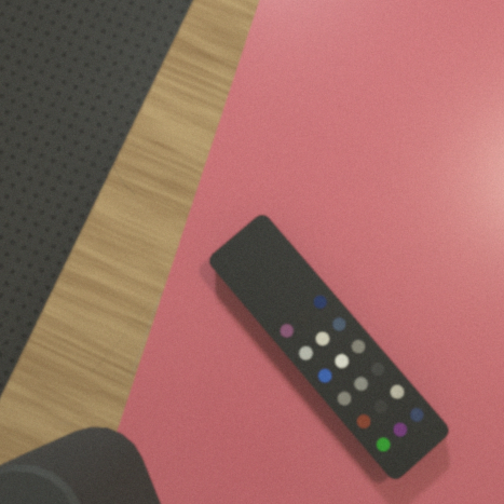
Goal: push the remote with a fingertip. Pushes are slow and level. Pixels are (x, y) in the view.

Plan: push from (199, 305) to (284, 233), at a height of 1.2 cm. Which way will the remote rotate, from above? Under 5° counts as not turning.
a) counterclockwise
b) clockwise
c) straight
b
